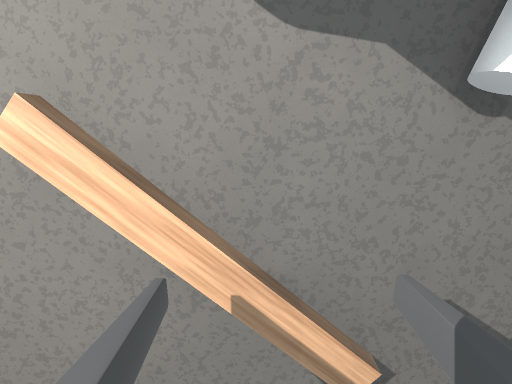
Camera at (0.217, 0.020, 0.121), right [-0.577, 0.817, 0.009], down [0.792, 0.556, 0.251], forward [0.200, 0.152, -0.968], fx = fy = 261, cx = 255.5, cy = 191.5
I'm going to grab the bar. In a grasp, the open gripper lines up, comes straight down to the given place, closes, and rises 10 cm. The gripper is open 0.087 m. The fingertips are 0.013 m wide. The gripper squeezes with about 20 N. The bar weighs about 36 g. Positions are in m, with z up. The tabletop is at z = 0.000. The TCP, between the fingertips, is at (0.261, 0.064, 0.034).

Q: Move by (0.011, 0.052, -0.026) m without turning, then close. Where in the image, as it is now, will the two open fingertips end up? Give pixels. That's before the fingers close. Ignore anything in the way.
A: (260, 325) and (428, 322)

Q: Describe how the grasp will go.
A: A finger hits the bar on the way in.

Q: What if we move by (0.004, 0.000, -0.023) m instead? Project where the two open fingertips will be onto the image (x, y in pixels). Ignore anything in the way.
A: (178, 266) and (363, 264)

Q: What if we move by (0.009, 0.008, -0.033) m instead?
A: (191, 271) and (360, 268)
